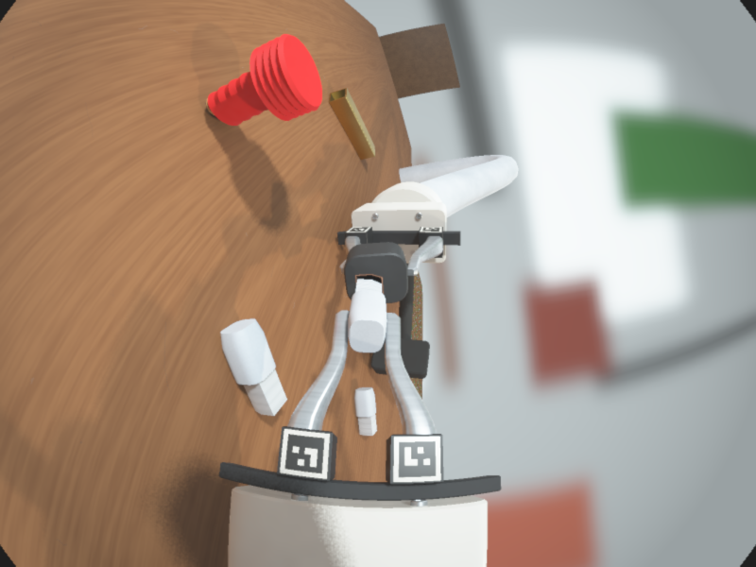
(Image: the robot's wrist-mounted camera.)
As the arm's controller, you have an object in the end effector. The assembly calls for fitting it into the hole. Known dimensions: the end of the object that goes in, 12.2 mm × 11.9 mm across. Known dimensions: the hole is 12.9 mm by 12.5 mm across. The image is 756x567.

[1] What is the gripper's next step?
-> Twist the object 7.5° anticlockwise, as seen from its back end. Then guide it straight in.
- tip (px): (369, 290)
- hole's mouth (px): (369, 286)
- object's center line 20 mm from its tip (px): (368, 310)
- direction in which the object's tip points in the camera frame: [0.00, -0.41, 0.91]
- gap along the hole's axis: 5.3 mm
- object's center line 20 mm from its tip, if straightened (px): (368, 311)
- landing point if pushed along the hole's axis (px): (369, 286)
